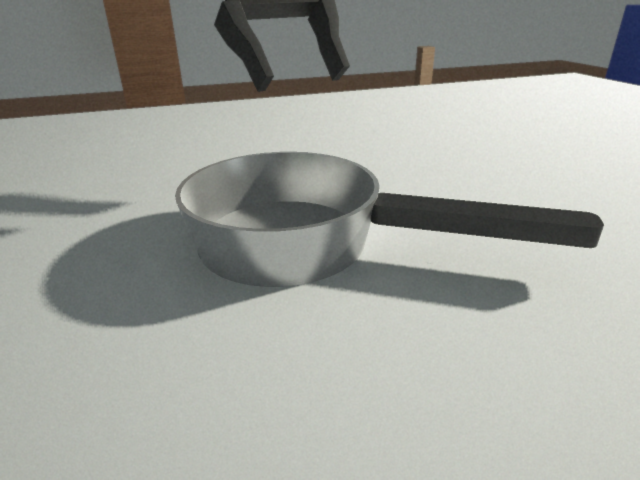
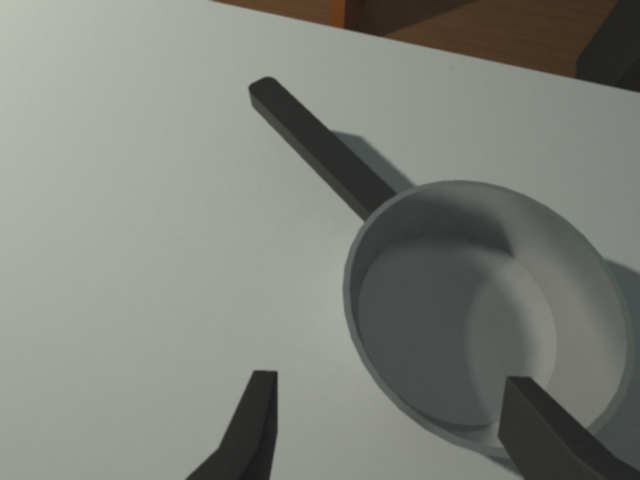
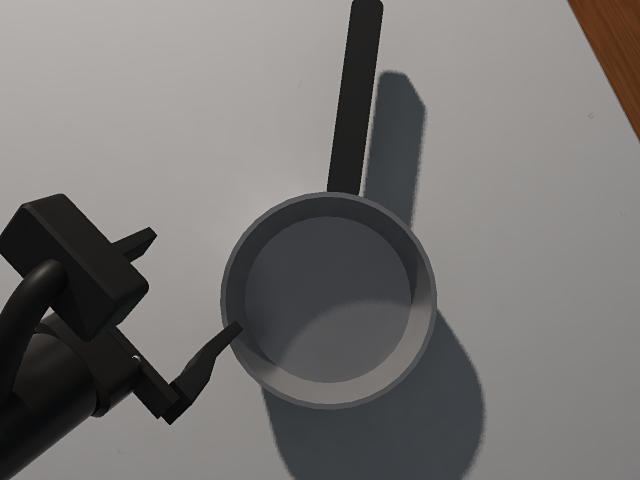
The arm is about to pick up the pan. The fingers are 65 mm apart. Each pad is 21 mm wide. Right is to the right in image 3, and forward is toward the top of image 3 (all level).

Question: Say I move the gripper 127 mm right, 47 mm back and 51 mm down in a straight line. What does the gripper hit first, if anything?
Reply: Nothing
